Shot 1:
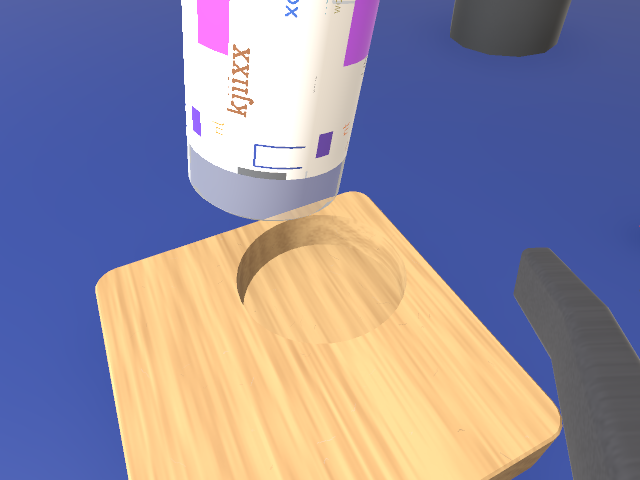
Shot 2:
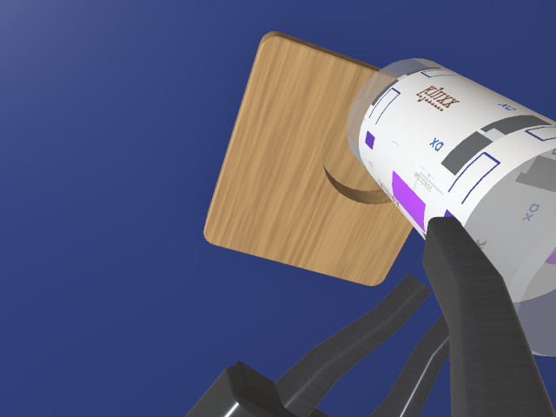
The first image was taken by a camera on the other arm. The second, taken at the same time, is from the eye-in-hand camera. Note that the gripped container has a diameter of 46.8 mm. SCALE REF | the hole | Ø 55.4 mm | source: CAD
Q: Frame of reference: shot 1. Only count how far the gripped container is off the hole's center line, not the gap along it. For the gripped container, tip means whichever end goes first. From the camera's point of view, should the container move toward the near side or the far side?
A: Toward the near side.

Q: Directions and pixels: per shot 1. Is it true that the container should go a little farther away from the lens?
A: No

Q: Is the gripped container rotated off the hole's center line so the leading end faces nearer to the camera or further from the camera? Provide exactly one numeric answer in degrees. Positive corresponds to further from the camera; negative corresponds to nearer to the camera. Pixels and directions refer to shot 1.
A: -4

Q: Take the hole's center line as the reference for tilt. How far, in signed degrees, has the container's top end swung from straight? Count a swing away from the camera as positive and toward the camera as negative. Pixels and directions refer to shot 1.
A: +4°

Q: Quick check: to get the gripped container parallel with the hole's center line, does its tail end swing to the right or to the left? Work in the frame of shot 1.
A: left

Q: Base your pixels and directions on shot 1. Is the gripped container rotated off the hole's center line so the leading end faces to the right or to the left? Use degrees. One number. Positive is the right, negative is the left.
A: -10
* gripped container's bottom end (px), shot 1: [265, 179]
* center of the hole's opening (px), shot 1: [321, 270]
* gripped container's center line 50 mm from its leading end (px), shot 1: [280, 8]
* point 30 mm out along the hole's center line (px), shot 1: [319, 200]
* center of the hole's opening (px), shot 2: [381, 152]
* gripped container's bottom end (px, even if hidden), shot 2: [401, 117]
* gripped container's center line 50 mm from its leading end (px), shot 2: [472, 174]
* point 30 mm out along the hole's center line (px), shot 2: [397, 178]
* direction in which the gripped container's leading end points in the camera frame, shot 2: [-0.21, -0.51, 0.83]
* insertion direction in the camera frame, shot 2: [-0.03, -0.46, 0.89]
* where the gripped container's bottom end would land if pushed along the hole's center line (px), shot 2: [386, 101]
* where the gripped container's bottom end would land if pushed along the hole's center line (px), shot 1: [272, 236]
